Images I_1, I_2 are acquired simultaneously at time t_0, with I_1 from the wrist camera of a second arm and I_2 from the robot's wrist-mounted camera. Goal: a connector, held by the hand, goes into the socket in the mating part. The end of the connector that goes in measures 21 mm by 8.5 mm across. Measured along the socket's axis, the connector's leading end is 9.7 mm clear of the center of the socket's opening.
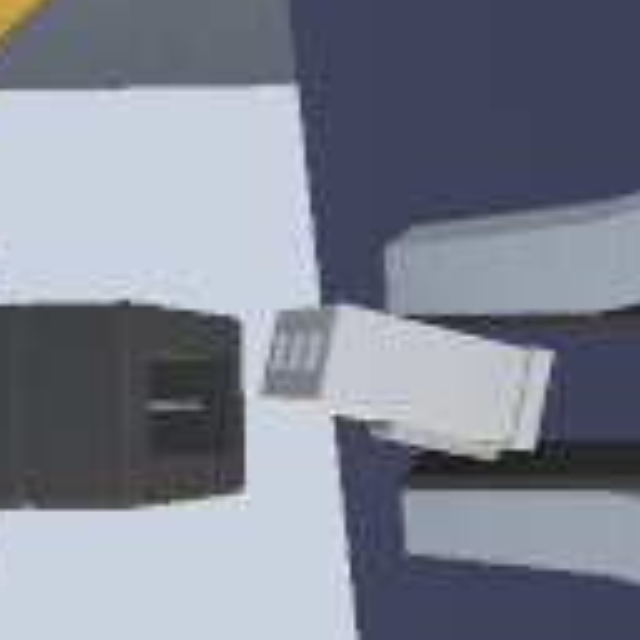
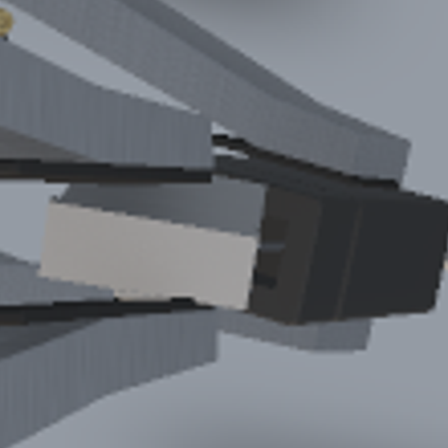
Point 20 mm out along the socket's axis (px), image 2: (108,235)
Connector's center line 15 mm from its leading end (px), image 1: (449,388)
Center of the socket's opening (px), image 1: (191,405)
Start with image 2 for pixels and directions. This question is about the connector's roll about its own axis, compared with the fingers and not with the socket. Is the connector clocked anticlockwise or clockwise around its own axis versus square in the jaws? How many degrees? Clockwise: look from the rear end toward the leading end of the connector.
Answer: Clockwise, 12.4°
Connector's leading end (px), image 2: (175,200)
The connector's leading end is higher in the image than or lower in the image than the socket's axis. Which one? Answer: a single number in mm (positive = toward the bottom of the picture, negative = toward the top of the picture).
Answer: -4.4
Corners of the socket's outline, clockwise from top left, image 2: (152,182), (289,221), (274,289), (139,249)
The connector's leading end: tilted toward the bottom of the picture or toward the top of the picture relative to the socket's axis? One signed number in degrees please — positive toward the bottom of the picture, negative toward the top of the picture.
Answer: -19.4
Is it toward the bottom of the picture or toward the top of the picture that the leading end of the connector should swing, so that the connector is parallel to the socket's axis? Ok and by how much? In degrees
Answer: Down, 19.4°
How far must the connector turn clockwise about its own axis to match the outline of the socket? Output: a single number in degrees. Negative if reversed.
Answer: -2.3
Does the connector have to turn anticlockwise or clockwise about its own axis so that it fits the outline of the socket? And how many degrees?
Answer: Anticlockwise, 2.3°
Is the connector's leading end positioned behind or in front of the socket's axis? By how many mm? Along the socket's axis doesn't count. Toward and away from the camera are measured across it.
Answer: In front, 1.6 mm
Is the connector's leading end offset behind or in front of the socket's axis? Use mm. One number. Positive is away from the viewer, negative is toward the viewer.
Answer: -1.6
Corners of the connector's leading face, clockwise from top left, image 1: (277,310), (338,302), (317,399), (258,397)
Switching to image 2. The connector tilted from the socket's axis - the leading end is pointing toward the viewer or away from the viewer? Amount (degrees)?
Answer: Away, 28.9°
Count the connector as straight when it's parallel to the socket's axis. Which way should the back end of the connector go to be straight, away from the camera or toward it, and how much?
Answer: Away from the camera, 28.9 degrees.
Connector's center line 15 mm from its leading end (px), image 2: (156,241)
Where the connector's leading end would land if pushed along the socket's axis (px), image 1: (193,354)
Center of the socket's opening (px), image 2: (212,235)
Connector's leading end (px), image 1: (296,352)
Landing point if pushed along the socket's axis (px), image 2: (223,202)
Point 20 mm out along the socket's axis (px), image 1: (406,402)
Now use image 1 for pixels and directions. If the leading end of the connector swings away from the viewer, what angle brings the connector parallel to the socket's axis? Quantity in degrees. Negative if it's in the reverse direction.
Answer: 31.9
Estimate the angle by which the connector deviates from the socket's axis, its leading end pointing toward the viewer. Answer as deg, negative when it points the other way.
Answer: 31.9
